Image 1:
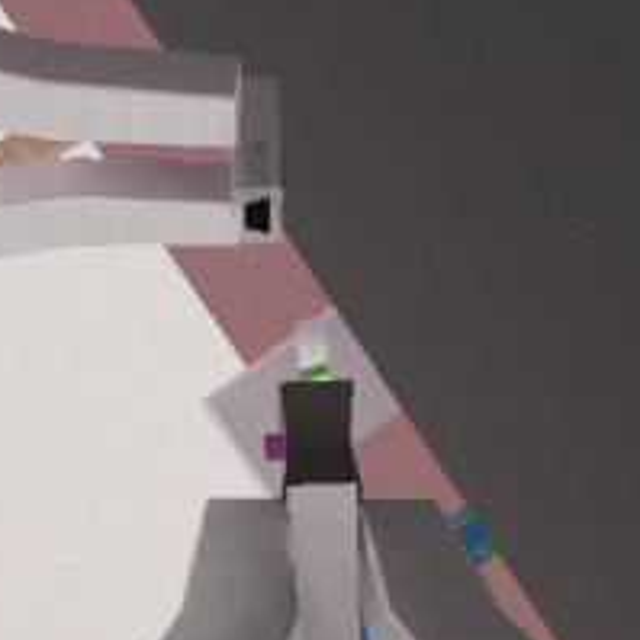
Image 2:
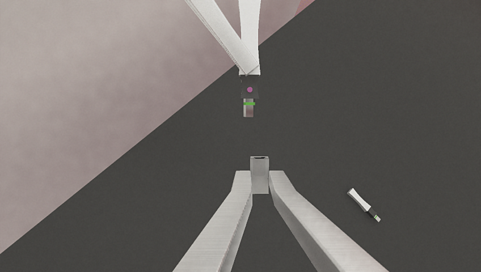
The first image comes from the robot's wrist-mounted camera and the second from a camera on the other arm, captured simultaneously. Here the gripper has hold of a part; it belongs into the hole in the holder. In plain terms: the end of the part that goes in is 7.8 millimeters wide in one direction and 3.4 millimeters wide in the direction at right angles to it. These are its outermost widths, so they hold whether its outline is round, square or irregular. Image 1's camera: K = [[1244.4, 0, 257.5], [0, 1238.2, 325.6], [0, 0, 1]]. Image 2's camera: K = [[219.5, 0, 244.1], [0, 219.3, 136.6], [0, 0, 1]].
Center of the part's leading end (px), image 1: (310, 331)
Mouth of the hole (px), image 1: (257, 216)
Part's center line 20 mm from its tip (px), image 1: (318, 461)
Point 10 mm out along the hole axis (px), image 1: (258, 267)
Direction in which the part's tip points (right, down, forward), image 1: [-0.02, -0.79, 0.61]
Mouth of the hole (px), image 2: (259, 157)
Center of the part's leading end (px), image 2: (249, 116)
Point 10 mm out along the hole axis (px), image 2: (259, 143)
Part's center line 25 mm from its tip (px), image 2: (249, 79)
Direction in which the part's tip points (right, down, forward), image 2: [0.00, 0.99, 0.16]
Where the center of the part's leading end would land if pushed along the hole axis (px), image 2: (249, 155)
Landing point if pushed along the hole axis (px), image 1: (301, 184)
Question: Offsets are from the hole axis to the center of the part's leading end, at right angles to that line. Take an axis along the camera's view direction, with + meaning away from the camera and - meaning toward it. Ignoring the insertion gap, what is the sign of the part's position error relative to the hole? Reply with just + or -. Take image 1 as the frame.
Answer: -
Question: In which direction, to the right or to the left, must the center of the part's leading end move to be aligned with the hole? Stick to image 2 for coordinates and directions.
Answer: Right
